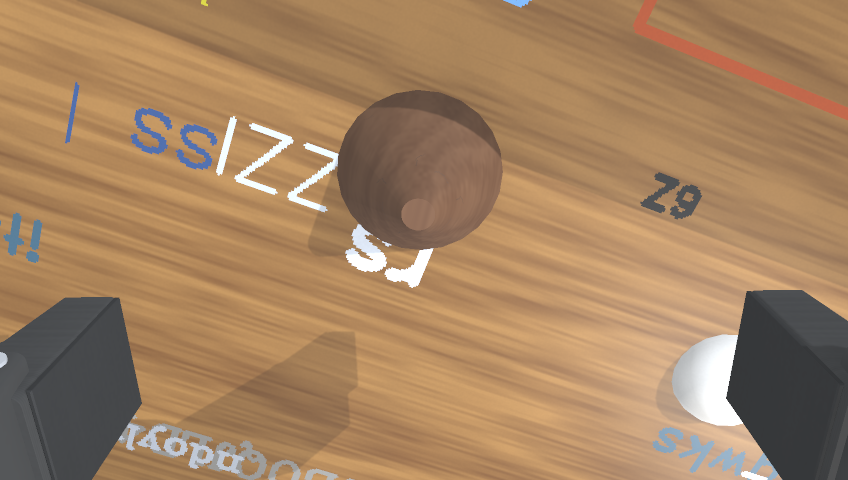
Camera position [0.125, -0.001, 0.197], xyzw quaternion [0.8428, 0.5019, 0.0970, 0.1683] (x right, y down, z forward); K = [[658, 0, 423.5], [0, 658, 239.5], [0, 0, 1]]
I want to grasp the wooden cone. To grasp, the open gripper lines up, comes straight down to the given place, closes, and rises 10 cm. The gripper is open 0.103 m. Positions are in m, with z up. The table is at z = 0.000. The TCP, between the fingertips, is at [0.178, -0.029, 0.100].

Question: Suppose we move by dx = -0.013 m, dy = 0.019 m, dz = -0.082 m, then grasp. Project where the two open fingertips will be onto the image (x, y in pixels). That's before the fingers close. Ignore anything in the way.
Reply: [279, 128] and [656, 123]

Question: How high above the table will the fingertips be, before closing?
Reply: 0.019 m

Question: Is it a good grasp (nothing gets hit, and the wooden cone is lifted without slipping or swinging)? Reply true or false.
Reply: false

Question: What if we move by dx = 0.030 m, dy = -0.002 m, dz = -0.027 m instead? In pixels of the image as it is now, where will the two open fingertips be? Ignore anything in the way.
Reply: [258, 392] and [718, 388]

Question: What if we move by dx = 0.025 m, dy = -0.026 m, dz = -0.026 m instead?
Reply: [157, 420] and [612, 416]
